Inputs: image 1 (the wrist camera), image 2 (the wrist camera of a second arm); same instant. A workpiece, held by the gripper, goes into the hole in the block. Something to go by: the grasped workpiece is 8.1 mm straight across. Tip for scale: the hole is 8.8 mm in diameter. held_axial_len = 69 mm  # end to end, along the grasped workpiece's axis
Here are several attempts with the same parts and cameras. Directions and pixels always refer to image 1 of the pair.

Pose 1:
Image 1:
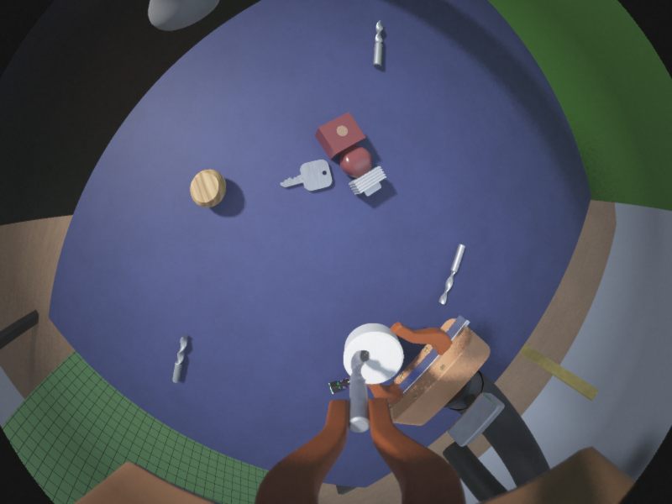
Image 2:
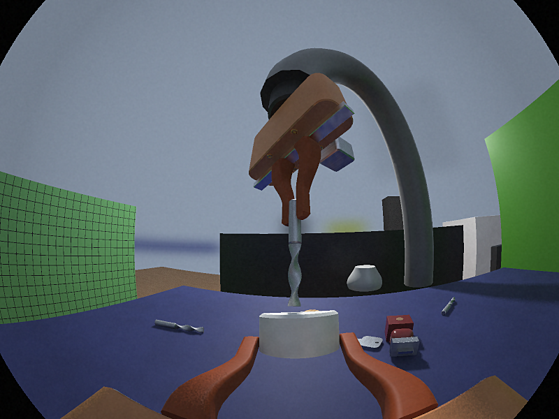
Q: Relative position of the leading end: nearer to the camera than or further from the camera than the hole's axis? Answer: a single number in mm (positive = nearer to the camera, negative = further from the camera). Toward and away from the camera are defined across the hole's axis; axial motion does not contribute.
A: +2
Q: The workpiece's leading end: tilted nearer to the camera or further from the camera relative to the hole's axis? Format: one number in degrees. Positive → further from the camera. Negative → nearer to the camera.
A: +2.4
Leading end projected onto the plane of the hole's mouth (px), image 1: (357, 353)
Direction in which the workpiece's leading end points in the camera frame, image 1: [0.07, 0.03, 1.00]
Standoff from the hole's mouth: 4 mm

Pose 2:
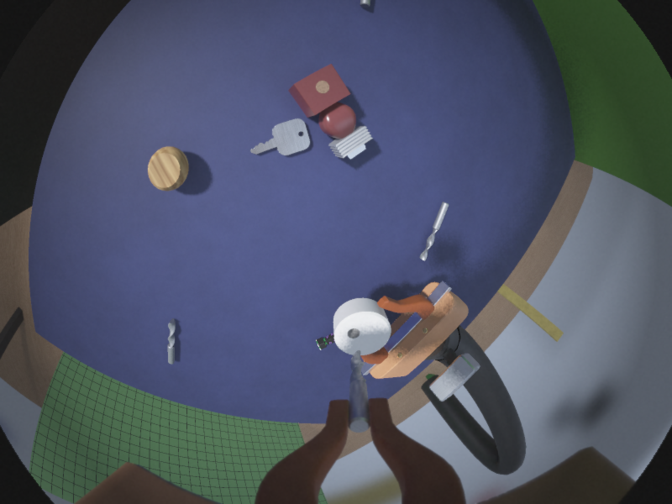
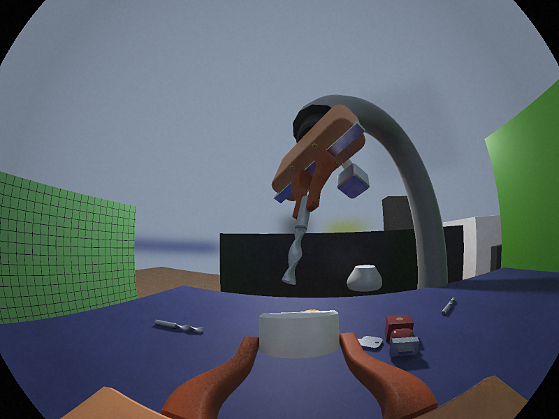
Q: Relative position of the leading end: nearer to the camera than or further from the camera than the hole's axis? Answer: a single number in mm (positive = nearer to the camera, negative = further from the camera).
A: -5
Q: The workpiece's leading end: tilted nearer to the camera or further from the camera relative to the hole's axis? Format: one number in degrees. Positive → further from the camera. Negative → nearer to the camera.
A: +21.5
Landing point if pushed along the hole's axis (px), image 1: (354, 338)
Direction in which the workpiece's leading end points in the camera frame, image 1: [0.07, 0.03, 1.00]
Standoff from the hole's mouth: 17 mm

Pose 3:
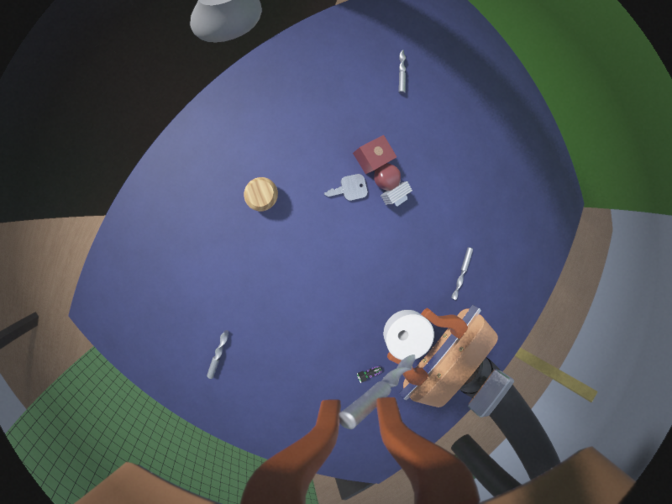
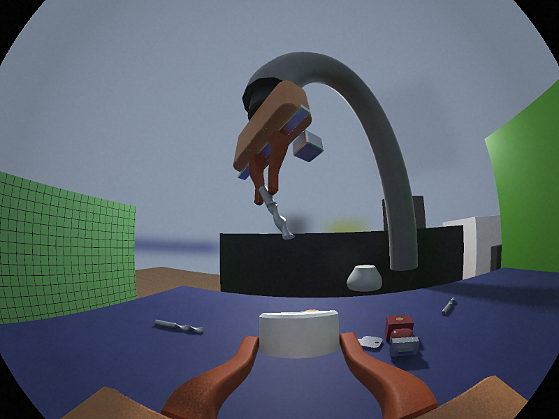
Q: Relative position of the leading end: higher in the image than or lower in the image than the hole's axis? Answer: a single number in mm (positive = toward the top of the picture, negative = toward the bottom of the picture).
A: -1
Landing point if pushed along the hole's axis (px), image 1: (398, 336)
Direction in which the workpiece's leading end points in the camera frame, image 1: [0.61, 0.03, 0.79]
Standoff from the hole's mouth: 46 mm

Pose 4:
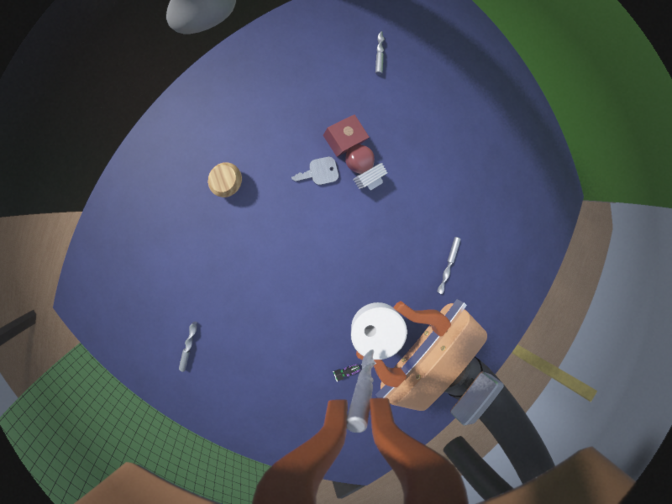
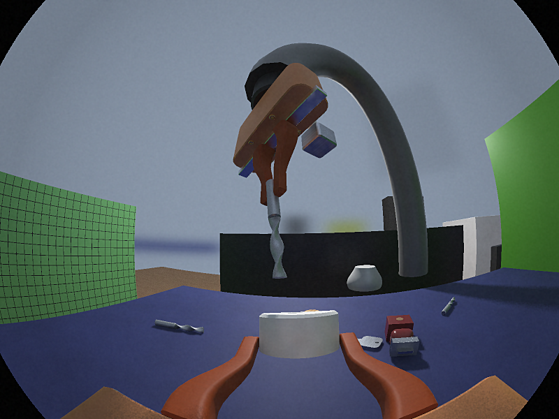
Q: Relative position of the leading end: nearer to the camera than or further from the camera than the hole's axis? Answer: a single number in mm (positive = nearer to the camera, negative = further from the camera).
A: -9
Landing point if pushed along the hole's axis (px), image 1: (368, 343)
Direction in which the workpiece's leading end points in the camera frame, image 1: [0.21, 0.02, 0.98]
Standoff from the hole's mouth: 20 mm

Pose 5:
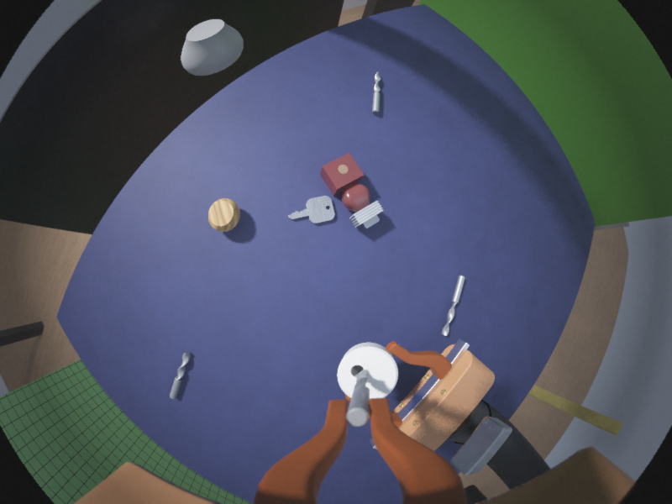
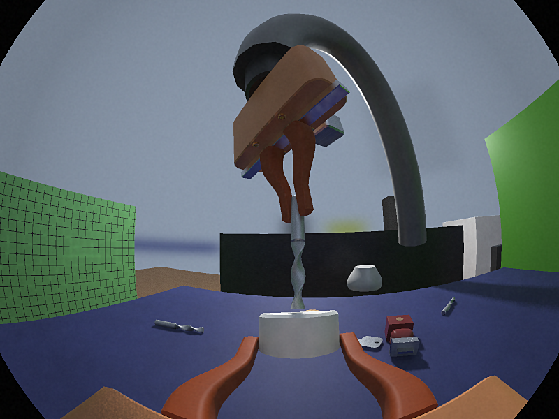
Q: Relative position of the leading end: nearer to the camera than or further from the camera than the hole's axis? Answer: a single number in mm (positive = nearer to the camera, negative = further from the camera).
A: -1
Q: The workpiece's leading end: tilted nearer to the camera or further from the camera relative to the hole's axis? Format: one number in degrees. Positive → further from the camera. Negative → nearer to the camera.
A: +3.0
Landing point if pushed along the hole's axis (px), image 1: (364, 374)
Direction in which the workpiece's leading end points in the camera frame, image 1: [0.15, 0.28, 0.95]
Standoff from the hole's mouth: 2 mm
